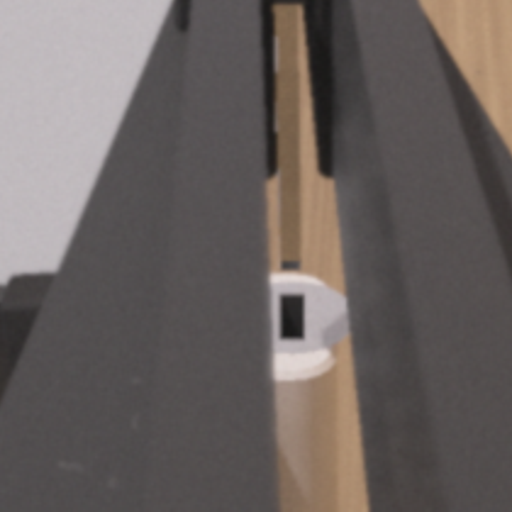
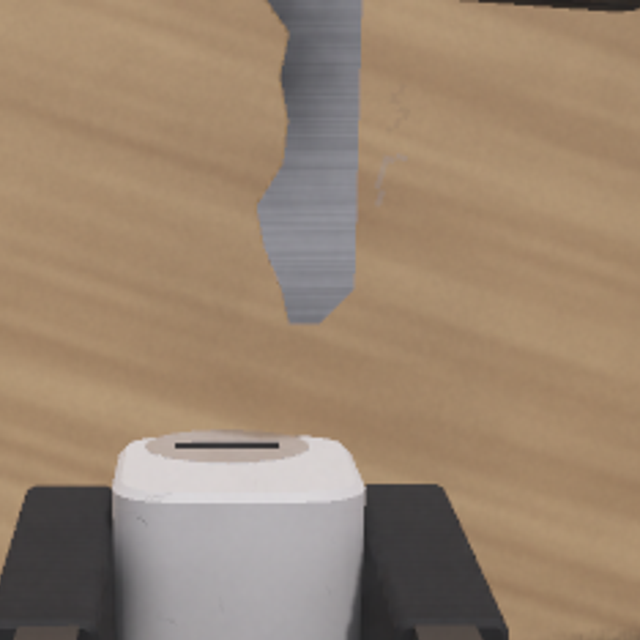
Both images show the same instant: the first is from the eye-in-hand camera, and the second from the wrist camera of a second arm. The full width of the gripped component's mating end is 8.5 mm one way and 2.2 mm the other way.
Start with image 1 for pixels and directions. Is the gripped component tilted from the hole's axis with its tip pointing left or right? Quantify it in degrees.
0°
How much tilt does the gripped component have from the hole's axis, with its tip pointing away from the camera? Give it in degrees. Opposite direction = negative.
0
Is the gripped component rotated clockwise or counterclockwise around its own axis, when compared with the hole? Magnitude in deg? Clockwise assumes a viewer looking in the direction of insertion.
Counterclockwise, 2°
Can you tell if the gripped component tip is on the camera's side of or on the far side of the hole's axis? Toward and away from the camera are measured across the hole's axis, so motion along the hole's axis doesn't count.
Camera's side
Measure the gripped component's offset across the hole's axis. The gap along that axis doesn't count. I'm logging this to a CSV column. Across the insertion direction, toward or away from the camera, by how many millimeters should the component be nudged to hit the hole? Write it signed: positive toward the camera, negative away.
-6.5
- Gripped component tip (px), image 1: (290, 264)
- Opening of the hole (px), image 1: (291, 316)
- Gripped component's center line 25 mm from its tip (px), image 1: (286, 51)
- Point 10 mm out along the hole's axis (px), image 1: (290, 239)
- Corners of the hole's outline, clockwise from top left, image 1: (279, 294), (304, 294), (304, 340), (278, 340)
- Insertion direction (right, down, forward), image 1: [0.02, 0.95, 0.32]
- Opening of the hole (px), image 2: (227, 446)
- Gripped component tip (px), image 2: (302, 322)
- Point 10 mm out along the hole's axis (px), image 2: (227, 332)
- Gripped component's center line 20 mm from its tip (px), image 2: (306, 78)
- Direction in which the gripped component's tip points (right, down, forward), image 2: [0.00, 0.95, 0.32]
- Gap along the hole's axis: 10.8 mm
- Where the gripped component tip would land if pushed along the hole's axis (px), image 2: (300, 445)
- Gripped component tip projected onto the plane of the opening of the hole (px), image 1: (291, 350)
